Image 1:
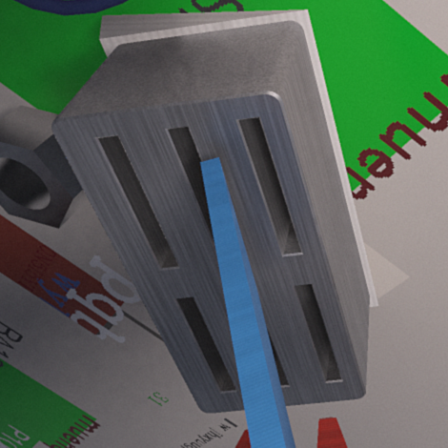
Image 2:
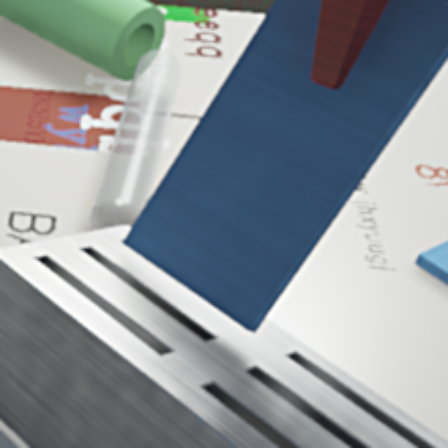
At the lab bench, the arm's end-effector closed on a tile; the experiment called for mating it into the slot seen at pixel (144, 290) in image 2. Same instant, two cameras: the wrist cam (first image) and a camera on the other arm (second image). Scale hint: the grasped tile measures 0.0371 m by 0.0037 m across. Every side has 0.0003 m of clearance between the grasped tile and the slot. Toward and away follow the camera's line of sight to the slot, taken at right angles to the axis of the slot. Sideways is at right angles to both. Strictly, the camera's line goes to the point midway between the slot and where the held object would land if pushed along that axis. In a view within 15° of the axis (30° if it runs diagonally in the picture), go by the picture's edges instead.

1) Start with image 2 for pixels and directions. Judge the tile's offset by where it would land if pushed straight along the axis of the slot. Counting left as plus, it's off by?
-7 mm
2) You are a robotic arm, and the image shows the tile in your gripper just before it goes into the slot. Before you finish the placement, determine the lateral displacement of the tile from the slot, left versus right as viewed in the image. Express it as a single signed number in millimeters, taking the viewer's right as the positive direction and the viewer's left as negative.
+7 mm
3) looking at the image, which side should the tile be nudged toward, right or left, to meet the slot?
left
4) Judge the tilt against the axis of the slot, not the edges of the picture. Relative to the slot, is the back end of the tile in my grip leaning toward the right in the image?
Yes
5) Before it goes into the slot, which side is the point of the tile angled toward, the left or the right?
It's angled toward the left.
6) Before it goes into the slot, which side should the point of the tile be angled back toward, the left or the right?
It should be angled back toward the right.
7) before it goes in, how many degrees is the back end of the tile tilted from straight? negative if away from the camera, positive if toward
-18.5°
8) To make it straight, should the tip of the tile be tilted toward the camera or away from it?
The tip should be tilted 18.5° away from the camera.
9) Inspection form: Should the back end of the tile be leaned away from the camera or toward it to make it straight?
The back end should be leaned 18.5° toward the camera.
